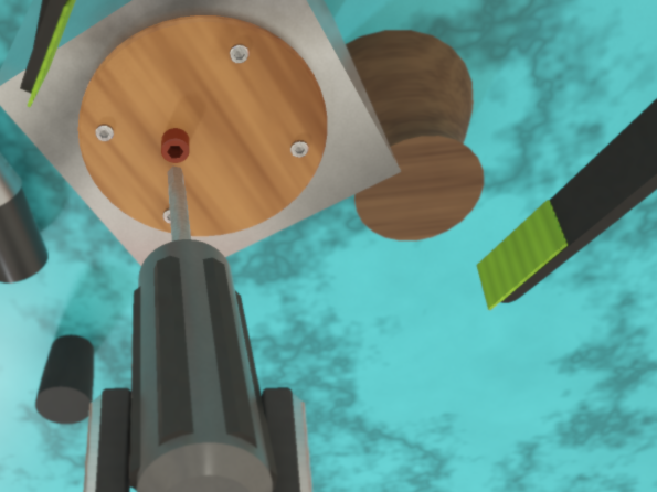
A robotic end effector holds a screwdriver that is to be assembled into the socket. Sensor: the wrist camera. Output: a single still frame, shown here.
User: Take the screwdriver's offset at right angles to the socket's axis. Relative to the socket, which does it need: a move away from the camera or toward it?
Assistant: toward
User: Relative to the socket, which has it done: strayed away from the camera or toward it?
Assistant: away
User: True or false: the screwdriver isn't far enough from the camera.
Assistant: False
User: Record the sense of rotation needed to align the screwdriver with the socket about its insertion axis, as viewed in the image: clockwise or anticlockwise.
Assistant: anticlockwise
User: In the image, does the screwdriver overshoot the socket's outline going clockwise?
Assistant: Yes.
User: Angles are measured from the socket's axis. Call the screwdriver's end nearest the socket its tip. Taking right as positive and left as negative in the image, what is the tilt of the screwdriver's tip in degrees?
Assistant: -3°
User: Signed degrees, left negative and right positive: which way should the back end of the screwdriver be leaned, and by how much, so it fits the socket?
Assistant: -3°
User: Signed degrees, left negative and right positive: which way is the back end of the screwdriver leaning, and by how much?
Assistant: +3°
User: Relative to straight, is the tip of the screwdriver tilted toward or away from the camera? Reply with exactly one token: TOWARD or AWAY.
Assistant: AWAY
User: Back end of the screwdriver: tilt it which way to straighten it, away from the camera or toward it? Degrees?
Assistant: Away from the camera, 7°
